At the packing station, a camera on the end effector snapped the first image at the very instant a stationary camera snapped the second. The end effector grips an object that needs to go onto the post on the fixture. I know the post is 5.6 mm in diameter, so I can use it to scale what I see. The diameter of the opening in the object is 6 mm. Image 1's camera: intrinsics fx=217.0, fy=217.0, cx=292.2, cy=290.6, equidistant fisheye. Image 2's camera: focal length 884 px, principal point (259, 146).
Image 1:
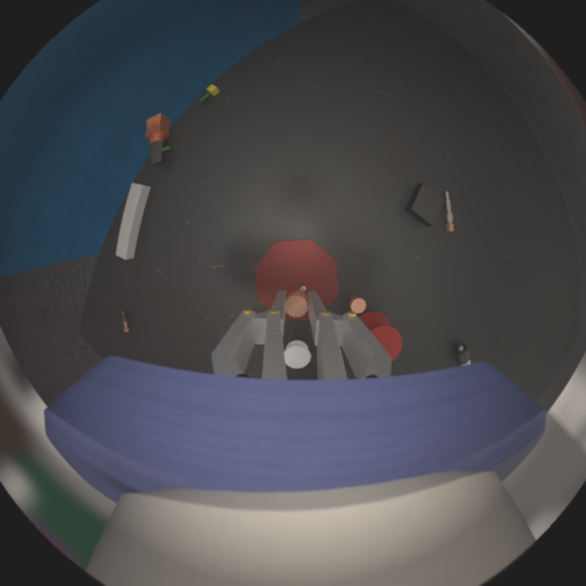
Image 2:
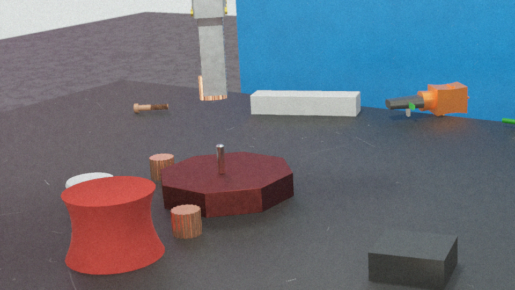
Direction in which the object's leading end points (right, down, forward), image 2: [0.06, 0.98, 0.17]
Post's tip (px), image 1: (302, 289)
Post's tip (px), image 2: (219, 144)
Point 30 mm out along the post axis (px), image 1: (303, 297)
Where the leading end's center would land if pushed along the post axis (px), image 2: (216, 143)
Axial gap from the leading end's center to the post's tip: 3.14 cm

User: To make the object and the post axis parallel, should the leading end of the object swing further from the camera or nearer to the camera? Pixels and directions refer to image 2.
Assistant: Further
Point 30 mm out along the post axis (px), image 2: (216, 101)
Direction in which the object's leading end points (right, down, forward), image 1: [0.14, -0.25, 0.96]
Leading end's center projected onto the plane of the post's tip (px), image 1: (298, 291)
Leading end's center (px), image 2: (213, 98)
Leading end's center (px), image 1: (298, 300)

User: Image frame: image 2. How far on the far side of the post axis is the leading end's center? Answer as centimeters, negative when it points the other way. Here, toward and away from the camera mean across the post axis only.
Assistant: 0.41

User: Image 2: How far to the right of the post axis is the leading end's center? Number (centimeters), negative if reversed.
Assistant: -0.22

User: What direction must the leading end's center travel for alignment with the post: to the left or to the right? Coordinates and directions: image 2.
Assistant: Right

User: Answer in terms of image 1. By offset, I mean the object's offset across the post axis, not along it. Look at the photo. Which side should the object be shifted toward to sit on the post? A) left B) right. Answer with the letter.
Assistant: B

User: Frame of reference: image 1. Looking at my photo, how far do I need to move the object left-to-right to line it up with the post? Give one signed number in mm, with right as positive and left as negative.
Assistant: +4.1 mm
